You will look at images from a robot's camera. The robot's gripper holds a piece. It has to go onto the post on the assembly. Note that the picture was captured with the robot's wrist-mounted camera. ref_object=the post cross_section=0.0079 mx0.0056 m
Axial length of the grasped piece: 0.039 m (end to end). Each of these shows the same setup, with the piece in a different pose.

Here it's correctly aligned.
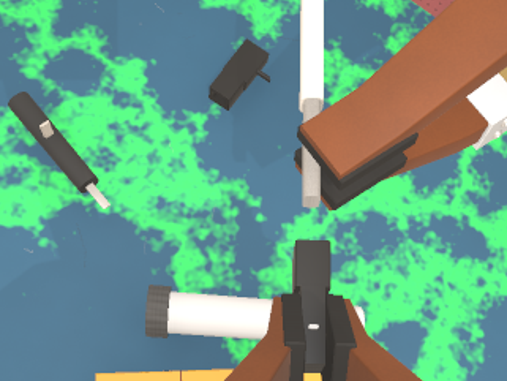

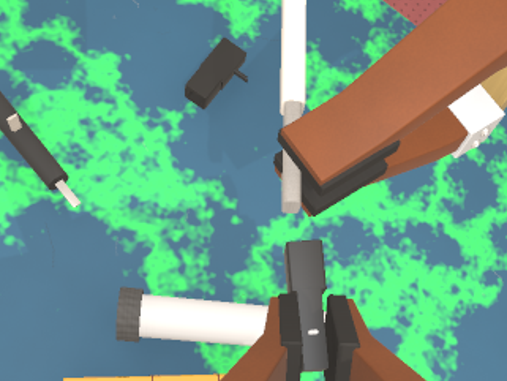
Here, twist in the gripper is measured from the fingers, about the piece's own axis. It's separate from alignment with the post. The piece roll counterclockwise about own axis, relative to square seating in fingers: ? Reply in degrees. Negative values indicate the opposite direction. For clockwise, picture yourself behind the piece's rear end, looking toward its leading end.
0
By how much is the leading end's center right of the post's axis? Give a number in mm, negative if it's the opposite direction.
4
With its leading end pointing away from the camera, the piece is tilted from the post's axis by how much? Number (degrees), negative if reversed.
-8
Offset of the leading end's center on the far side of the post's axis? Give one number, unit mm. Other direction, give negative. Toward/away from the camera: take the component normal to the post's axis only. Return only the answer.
1
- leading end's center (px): (302, 246)
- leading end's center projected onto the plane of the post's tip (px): (302, 208)
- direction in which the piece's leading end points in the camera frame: [-0.08, -0.99, 0.11]

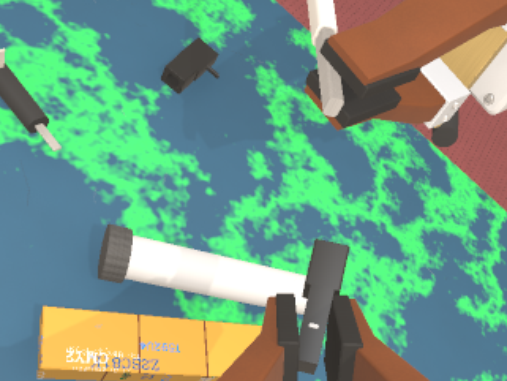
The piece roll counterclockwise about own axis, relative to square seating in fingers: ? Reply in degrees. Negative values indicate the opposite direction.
1
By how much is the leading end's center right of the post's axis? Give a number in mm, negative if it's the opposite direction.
-6
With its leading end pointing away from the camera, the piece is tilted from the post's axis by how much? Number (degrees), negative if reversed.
-7
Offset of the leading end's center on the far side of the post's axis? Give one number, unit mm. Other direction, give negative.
5
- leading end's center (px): (330, 250)
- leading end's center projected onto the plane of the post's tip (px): (316, 121)
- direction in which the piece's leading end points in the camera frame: [0.23, -0.94, 0.25]

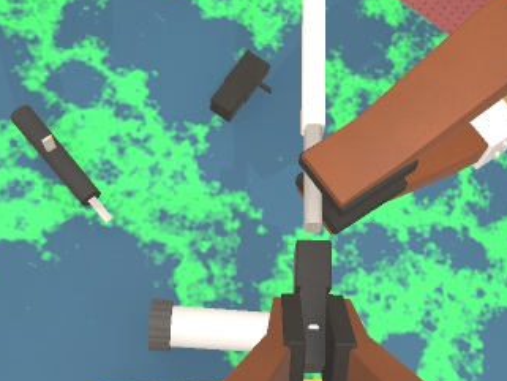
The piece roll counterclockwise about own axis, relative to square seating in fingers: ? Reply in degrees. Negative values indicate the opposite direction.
0
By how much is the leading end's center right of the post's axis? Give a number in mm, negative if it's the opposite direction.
0
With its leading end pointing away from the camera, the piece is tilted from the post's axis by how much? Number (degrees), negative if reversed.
0
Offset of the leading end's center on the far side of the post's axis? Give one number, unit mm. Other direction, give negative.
-5
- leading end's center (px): (312, 248)
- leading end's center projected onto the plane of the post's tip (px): (312, 221)
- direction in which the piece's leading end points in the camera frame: [0.04, -0.97, 0.23]

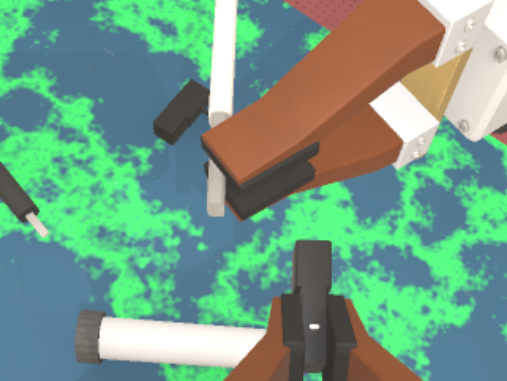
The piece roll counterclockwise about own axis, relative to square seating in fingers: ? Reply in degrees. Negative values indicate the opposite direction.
-2
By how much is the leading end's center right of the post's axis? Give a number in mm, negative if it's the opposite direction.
31
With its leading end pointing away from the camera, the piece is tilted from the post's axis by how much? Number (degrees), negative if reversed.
-6
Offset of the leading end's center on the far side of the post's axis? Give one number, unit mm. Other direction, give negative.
1
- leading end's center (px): (311, 248)
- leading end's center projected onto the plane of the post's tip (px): (310, 213)
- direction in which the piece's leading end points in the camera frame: [0.02, -0.97, 0.24]

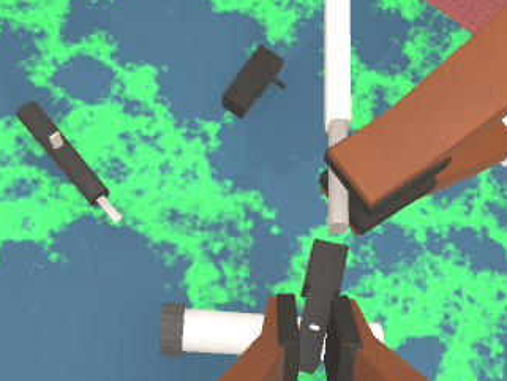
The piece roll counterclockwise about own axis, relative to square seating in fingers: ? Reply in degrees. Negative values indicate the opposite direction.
-1
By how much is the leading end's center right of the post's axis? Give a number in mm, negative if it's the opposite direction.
-3
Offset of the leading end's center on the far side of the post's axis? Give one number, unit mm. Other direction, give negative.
4
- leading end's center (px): (328, 249)
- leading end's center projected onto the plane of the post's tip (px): (328, 233)
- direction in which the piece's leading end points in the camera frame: [0.22, -0.95, 0.22]

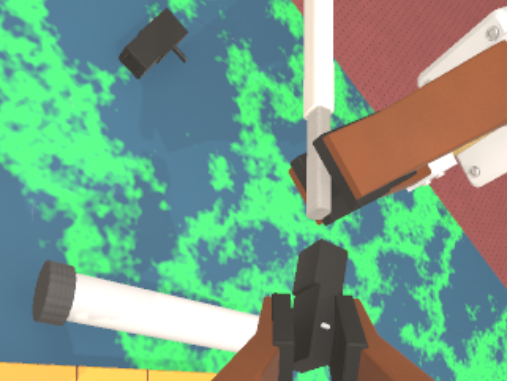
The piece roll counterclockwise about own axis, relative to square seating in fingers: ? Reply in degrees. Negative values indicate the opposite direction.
-28
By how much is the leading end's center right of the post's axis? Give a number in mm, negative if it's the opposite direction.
1
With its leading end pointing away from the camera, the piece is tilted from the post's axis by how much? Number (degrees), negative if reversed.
6
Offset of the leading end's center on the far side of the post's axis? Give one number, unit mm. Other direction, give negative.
7
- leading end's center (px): (323, 251)
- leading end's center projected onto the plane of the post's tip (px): (323, 223)
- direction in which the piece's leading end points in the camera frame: [0.18, -0.93, 0.33]

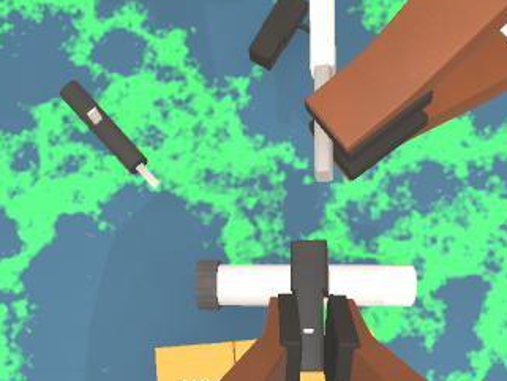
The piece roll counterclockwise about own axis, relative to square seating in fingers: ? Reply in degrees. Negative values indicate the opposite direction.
10
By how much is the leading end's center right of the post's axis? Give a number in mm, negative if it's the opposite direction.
-5
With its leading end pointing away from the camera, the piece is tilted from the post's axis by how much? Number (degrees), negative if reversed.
0
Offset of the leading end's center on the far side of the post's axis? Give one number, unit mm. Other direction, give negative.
0
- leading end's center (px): (310, 246)
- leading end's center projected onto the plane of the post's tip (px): (309, 177)
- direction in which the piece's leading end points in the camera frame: [0.01, -0.99, 0.14]
